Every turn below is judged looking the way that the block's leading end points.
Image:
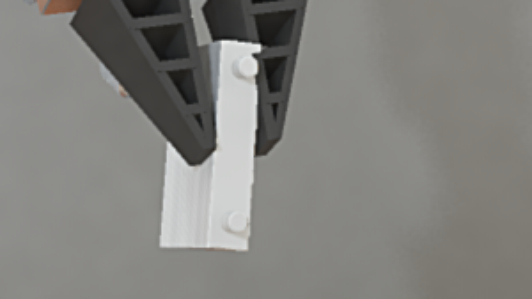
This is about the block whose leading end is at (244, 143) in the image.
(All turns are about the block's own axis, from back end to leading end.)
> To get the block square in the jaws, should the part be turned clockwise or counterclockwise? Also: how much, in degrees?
clockwise, 13.0 degrees
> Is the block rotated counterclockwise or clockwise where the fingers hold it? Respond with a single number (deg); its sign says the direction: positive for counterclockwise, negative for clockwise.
+13.0
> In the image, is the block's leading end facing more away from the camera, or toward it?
toward
